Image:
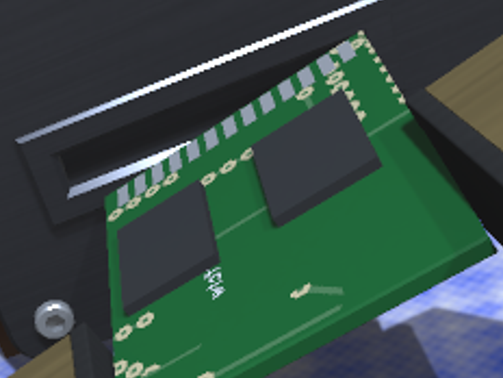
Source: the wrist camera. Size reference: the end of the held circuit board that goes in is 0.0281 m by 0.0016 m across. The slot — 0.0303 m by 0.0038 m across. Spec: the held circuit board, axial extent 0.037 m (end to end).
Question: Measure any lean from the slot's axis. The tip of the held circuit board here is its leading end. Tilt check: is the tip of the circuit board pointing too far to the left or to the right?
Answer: right
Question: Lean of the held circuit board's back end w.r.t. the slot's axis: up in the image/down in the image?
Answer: down
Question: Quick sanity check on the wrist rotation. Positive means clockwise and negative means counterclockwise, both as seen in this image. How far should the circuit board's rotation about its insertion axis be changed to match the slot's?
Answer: 16.7°
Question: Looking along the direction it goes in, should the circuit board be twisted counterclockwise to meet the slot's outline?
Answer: No.
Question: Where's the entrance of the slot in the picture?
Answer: (211, 116)
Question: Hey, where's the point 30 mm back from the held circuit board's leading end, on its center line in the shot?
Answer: (280, 296)
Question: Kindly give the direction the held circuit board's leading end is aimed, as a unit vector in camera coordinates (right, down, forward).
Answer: [0.05, -0.58, 0.82]
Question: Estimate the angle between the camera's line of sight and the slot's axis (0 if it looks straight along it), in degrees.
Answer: 25.9°
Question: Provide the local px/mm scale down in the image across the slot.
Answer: 9.9
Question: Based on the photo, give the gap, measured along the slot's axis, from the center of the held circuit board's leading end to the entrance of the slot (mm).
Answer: 2 mm
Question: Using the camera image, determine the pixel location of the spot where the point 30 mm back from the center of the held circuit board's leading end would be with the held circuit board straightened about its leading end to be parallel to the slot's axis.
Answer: (331, 280)
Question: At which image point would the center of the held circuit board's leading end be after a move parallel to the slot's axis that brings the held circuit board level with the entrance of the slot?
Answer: (226, 116)
